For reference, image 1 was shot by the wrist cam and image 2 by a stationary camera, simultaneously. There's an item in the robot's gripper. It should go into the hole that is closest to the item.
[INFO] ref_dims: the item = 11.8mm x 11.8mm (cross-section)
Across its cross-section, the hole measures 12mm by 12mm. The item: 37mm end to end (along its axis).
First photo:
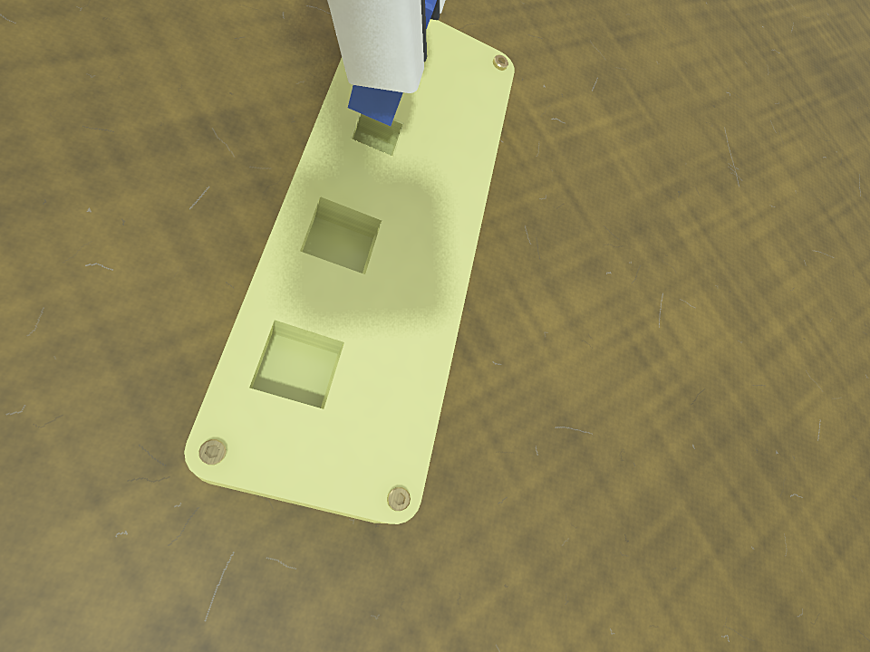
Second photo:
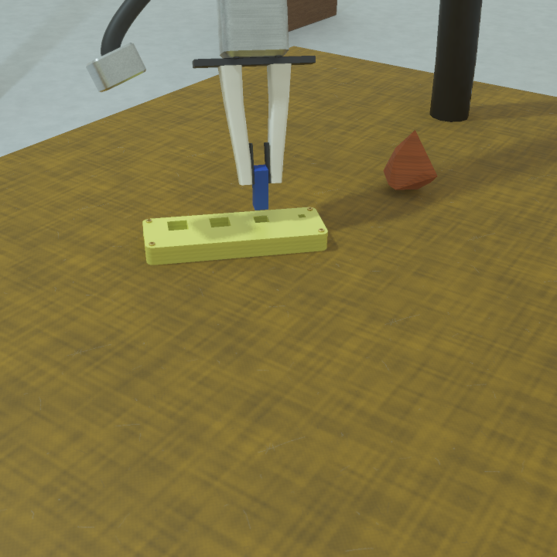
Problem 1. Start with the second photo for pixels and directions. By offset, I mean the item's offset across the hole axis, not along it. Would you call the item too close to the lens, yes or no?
No

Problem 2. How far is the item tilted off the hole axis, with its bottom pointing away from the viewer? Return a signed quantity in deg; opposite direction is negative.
0

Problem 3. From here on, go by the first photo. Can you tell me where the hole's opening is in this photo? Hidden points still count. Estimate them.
(377, 130)

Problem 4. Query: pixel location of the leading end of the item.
(374, 102)

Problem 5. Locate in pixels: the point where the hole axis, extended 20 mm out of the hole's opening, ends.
(396, 78)

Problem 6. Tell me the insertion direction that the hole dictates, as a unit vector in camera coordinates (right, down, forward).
[-0.34, 0.30, 0.89]

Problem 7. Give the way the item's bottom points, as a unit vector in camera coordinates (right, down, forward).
[-0.33, 0.29, 0.90]

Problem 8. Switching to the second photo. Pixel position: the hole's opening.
(261, 219)

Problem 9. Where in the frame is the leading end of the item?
(260, 207)

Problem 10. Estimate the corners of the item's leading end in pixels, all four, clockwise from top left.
(253, 205), (265, 204), (267, 209), (255, 210)

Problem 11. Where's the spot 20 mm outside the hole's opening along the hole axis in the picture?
(261, 198)

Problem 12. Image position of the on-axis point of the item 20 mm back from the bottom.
(260, 186)

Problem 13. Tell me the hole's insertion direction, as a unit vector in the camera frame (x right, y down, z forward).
[-0.02, 0.85, 0.52]

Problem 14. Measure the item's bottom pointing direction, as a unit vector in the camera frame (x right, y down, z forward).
[0.00, 0.86, 0.52]

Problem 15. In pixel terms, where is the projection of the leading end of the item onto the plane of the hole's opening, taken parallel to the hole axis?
(260, 217)

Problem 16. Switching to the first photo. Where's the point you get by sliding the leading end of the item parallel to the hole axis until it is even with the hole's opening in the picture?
(367, 125)
